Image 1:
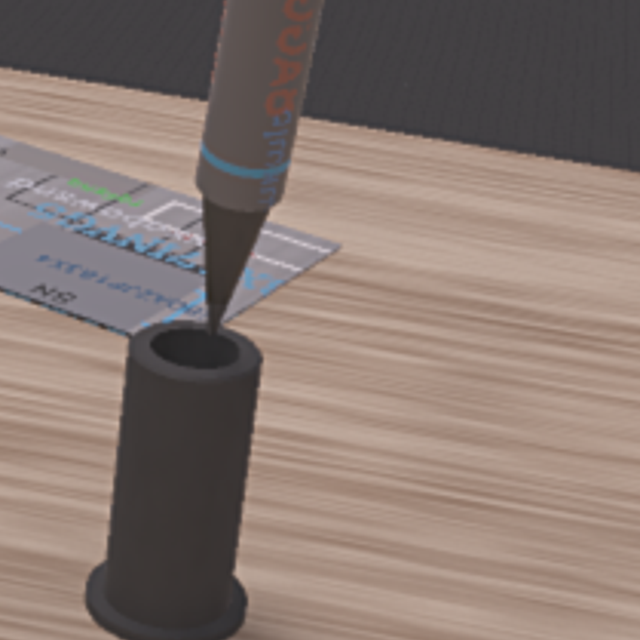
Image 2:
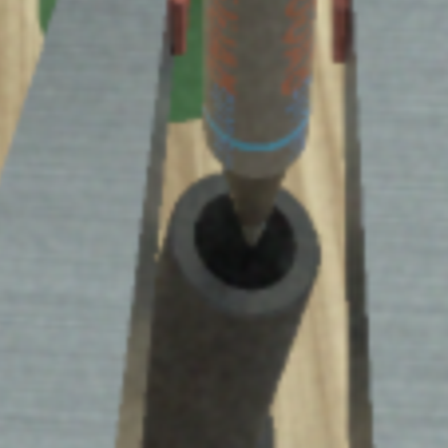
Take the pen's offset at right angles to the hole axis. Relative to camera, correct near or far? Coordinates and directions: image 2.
Far

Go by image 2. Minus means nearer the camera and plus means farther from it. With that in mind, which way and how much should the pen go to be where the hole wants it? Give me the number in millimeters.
+1 mm

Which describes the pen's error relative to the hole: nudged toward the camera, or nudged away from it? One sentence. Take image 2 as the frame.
It's nudged toward the camera.

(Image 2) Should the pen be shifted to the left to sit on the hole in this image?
Yes

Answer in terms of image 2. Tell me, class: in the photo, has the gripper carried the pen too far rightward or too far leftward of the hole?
It has carried it too far rightward.

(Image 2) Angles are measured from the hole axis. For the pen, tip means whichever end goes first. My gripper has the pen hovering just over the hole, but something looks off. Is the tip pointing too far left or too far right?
Too far right.

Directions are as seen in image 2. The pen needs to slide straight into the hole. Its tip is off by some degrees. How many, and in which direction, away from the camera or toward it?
8 degrees, away from the camera.
